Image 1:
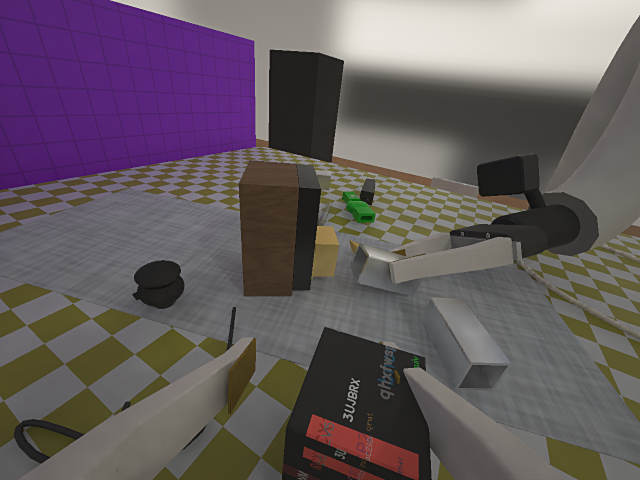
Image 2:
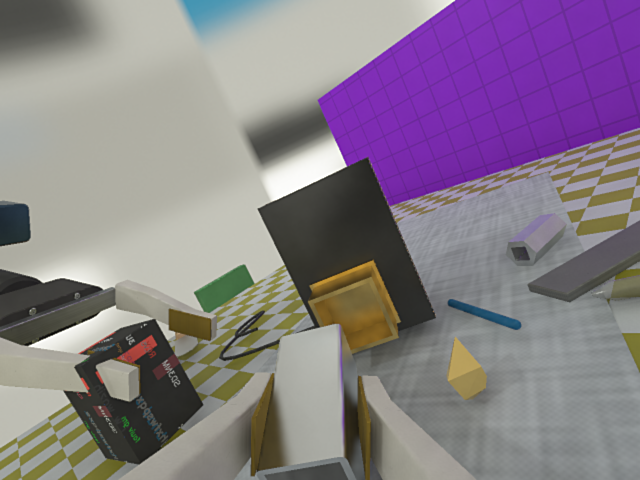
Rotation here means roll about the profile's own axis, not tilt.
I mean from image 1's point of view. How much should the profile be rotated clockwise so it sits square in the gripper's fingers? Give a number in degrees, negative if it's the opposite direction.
-18
